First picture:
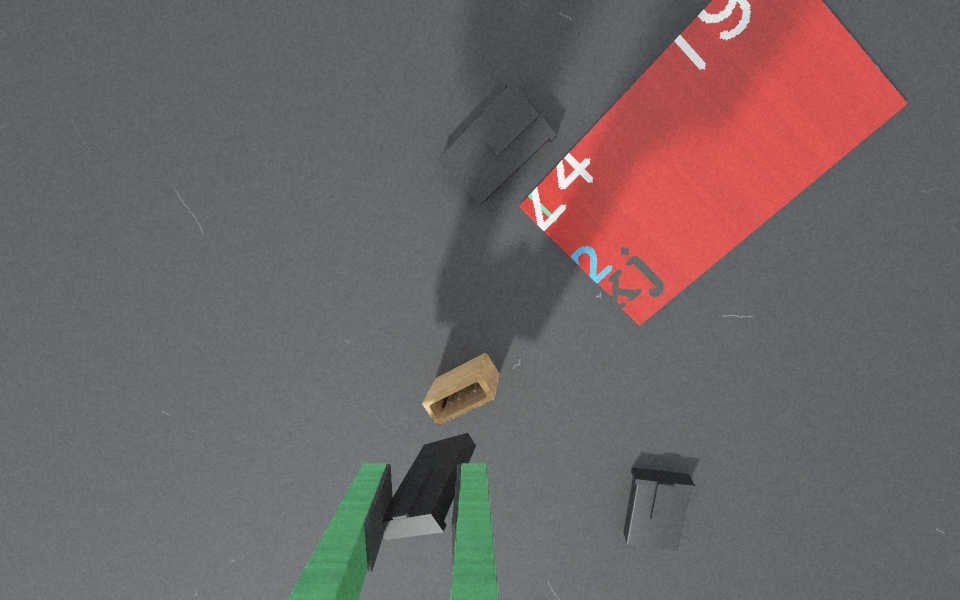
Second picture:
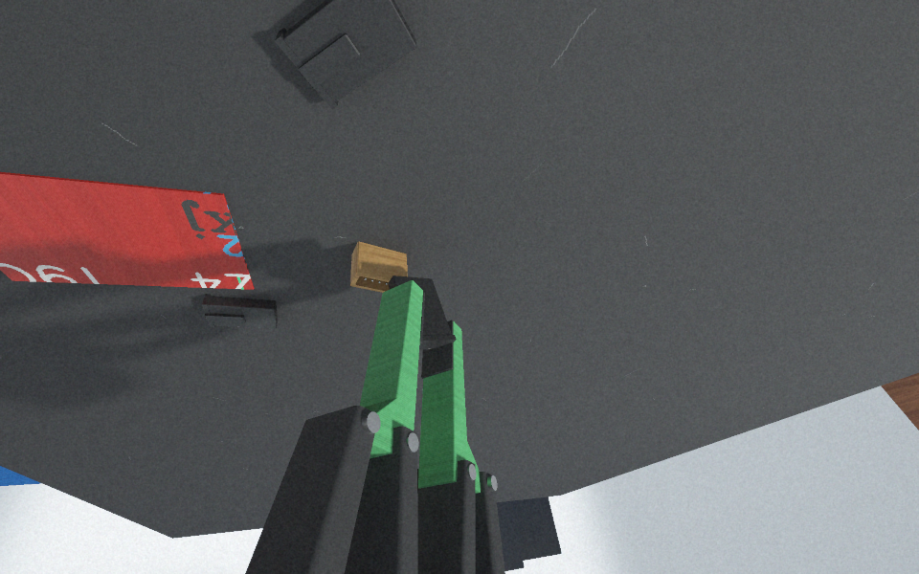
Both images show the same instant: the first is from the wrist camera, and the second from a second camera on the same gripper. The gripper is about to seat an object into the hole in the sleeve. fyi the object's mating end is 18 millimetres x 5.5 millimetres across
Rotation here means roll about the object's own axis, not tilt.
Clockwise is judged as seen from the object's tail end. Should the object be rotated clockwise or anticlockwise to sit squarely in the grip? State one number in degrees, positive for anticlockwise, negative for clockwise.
-31

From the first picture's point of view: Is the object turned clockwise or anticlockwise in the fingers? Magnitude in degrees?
Anticlockwise, 31 deg

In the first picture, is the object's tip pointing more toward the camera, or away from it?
Away
